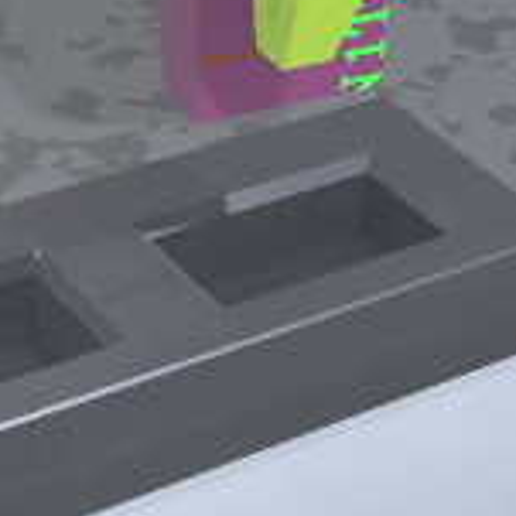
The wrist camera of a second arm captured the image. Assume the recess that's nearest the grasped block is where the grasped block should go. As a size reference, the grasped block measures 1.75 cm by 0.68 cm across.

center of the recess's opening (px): [300, 225]
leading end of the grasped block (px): [272, 86]
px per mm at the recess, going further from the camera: 5.5
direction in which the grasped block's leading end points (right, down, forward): [-0.09, 0.77, 0.63]
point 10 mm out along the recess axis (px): [301, 133]
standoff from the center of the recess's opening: 20 mm
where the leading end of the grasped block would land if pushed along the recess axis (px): [272, 287]

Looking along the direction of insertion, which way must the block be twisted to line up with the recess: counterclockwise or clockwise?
counterclockwise

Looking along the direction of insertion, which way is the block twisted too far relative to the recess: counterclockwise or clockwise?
clockwise

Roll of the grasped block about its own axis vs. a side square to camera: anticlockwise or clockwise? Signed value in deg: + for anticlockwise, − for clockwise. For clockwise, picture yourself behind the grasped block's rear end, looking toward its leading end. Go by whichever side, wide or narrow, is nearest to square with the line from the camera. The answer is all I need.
27

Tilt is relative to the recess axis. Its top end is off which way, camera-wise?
Toward the camera.

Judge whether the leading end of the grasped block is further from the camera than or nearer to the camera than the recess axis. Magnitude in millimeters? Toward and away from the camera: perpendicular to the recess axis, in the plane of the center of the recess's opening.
11 mm nearer
